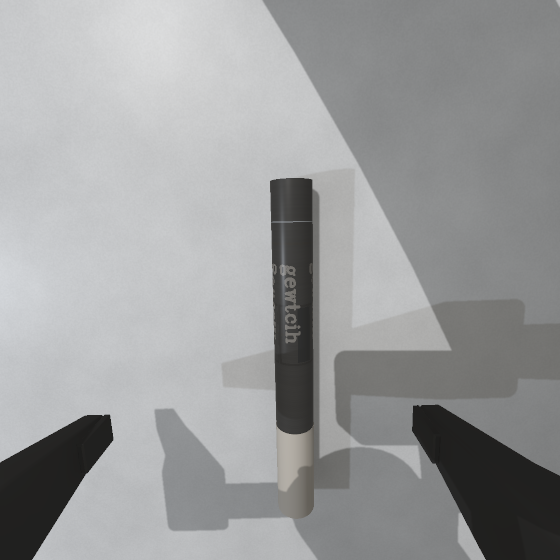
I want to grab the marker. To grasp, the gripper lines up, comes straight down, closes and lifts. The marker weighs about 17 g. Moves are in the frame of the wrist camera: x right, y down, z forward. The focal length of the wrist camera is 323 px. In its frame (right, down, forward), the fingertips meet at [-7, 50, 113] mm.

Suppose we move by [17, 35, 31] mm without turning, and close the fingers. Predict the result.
It's held firmly, and lifts cleanly.
